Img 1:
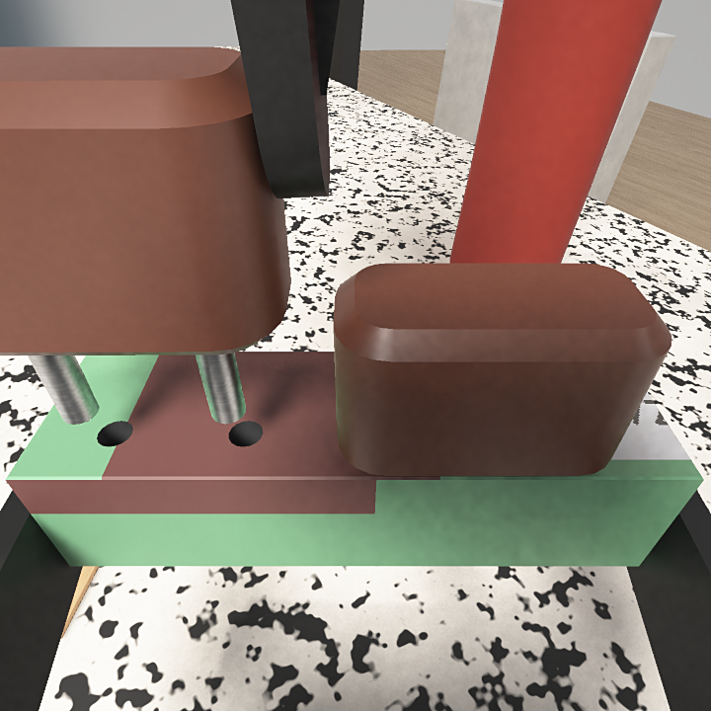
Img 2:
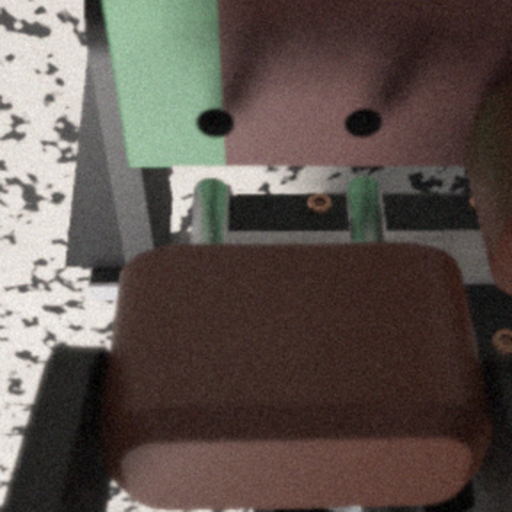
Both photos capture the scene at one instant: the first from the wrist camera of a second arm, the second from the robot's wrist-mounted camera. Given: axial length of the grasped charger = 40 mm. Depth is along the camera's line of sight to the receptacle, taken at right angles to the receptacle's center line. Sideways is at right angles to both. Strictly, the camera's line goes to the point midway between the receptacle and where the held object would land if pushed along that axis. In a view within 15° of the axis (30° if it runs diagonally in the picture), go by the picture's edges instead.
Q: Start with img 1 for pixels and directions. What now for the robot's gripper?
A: Move the grasped charger 0.21 cm right and 0.30 cm to the far side. Then guide it straight in.

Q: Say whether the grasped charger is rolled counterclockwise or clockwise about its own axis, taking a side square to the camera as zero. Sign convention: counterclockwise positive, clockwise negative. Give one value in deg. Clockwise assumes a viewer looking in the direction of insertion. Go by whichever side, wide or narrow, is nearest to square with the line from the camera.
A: -29.9

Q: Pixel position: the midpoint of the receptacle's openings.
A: [180, 433]

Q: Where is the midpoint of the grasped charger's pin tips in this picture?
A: [156, 414]

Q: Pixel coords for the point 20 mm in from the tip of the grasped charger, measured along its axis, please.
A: [105, 280]

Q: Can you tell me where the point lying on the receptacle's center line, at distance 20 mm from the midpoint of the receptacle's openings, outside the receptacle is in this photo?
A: [142, 322]

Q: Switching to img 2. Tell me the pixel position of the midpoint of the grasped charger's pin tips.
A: [287, 186]

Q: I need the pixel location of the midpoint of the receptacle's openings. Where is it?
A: [289, 123]

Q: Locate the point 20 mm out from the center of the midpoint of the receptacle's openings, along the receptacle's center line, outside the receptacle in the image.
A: [294, 238]

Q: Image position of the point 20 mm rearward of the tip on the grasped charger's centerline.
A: [291, 313]

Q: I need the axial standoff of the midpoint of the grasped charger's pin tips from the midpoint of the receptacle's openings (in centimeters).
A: 0.79

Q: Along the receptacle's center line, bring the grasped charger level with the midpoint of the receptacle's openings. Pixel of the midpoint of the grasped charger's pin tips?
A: [286, 144]

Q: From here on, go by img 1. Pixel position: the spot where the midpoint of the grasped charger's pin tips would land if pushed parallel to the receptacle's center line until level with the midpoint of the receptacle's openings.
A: [170, 453]

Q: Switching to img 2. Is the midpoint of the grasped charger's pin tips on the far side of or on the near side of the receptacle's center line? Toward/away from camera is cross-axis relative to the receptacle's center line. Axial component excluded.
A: far side
